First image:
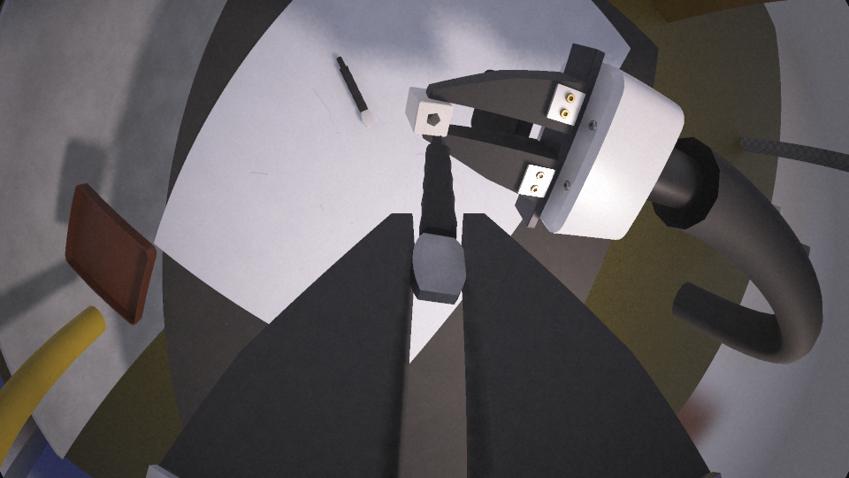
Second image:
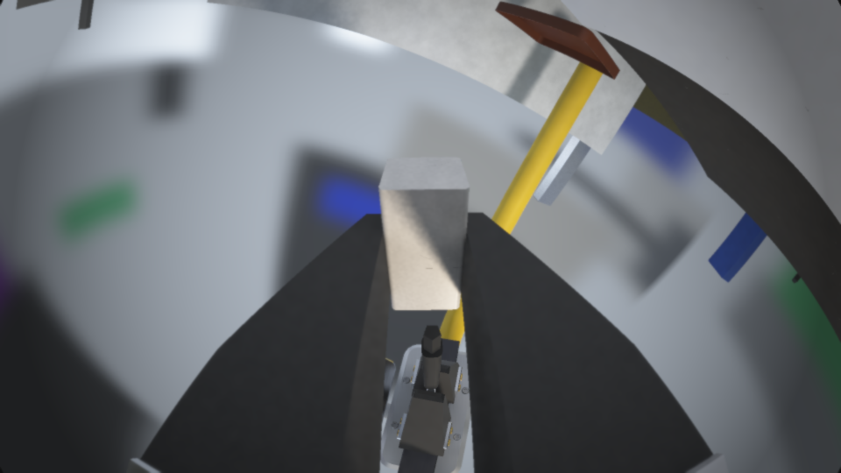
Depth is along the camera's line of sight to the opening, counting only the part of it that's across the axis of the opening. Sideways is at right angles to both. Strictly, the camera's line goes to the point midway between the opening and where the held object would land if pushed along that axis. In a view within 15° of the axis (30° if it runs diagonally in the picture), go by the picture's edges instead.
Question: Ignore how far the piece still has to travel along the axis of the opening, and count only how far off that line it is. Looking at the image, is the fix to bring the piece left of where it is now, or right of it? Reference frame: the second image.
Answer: The fix is to bring it left.
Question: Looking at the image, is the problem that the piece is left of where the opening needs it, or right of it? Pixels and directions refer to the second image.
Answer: It's right of it.
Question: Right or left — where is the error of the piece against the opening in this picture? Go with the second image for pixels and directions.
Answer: Right
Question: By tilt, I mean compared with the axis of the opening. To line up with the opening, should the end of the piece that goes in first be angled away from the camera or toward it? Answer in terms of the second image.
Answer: away
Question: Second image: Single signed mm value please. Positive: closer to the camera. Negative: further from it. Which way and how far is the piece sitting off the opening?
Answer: -3
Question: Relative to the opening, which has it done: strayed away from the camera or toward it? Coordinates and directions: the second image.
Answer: away
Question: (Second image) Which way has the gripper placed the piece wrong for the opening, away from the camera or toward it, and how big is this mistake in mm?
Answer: Away from the camera, 3 mm.
